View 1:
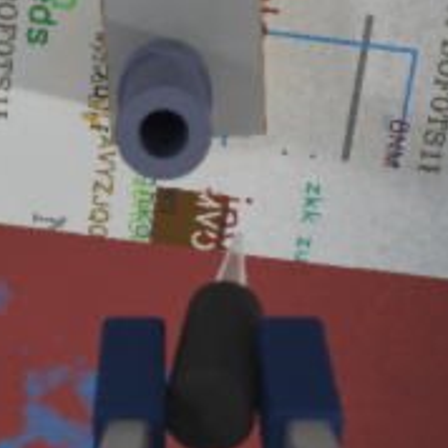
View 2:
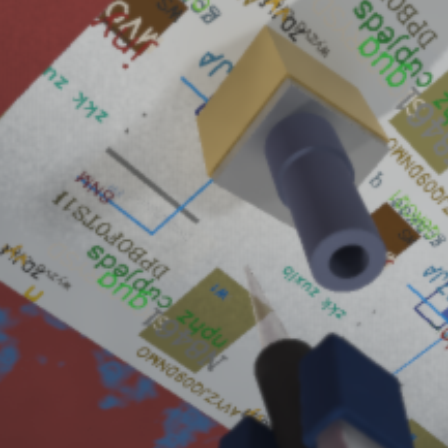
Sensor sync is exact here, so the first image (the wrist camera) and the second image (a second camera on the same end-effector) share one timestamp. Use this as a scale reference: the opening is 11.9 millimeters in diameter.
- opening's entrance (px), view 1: (163, 134)
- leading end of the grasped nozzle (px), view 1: (239, 233)
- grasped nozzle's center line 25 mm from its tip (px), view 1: (232, 273)
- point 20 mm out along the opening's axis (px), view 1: (162, 154)
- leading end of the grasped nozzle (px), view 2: (246, 267)
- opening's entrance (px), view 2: (349, 261)
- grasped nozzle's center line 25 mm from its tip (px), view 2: (265, 315)
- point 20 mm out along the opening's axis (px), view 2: (366, 304)
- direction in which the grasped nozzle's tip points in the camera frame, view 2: [-0.21, -0.45, 0.87]
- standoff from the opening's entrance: 0.0011 m
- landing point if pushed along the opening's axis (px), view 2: (246, 265)
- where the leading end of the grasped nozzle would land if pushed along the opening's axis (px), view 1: (238, 232)

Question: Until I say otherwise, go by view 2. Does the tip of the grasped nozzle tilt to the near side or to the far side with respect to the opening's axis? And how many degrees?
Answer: far side, 5 degrees

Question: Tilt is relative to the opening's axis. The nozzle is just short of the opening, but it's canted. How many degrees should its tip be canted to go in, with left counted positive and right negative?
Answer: -5°

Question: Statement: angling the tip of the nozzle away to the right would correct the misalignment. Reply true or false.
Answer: true

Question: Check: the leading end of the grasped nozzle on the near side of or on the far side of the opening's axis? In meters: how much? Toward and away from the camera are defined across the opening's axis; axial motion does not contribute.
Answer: near side, 0.0099 m

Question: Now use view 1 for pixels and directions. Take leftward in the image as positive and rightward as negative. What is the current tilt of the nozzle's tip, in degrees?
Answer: -7°

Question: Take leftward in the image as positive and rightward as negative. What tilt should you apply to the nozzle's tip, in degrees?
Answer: 7°

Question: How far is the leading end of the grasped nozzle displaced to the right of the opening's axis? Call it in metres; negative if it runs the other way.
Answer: 0.0151
